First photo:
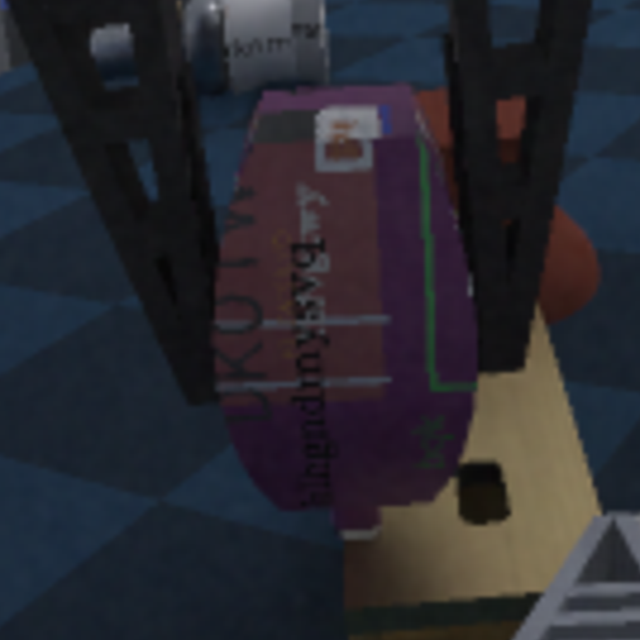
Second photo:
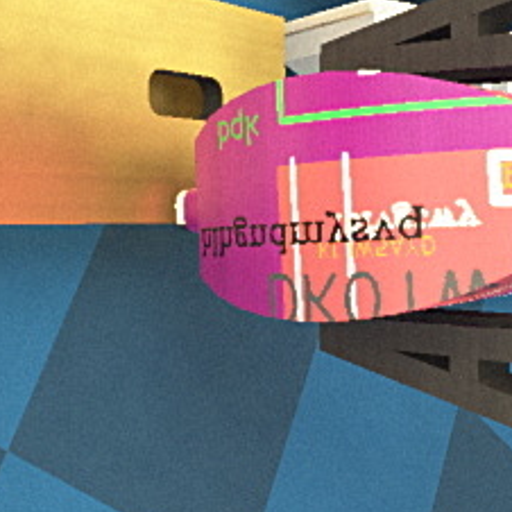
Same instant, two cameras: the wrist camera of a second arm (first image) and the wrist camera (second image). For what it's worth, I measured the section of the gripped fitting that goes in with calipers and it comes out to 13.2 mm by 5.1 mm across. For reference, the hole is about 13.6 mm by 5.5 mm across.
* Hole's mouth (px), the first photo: [481, 491]
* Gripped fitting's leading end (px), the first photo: [357, 508]
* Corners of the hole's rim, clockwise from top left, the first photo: [453, 463], [500, 458], [512, 521], [460, 526]
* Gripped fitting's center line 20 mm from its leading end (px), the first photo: [348, 342]
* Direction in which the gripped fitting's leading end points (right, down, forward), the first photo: [0.04, 0.93, 0.37]
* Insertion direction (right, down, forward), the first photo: [0.09, 0.92, 0.37]
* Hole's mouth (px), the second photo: [187, 95]
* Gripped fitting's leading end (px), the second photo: [210, 210]
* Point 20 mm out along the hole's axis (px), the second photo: [325, 83]
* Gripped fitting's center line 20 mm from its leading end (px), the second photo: [349, 200]
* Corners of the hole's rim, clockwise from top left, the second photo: [148, 66], [222, 78], [222, 122], [148, 114]
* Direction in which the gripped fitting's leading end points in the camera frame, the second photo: [-0.81, 0.06, 0.59]
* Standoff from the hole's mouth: 1 mm
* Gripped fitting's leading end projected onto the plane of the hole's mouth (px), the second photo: [203, 210]
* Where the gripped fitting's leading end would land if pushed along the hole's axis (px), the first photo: [358, 516]
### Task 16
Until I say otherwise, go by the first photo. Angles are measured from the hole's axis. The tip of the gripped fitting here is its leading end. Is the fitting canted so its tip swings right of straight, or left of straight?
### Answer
Left
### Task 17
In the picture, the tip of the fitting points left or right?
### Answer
left
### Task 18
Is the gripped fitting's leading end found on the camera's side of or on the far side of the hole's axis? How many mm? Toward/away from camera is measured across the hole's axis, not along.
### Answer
3 mm to the camera's side
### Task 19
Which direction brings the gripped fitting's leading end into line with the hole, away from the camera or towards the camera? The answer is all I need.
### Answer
Away
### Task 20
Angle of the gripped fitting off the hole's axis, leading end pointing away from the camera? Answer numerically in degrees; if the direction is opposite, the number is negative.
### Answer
0.2
